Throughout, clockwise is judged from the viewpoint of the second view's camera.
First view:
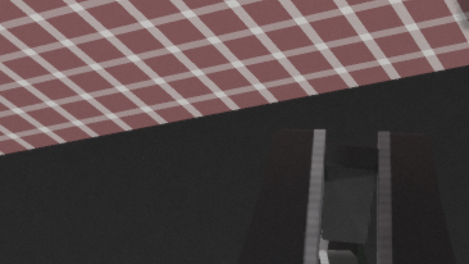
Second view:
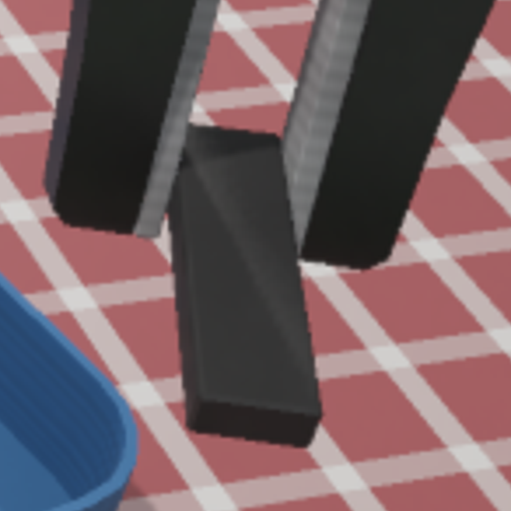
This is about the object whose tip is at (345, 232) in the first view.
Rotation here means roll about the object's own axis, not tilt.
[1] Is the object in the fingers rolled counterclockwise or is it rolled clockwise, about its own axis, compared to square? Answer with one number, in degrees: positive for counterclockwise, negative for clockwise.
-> 2.9
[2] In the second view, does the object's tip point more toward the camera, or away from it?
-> toward
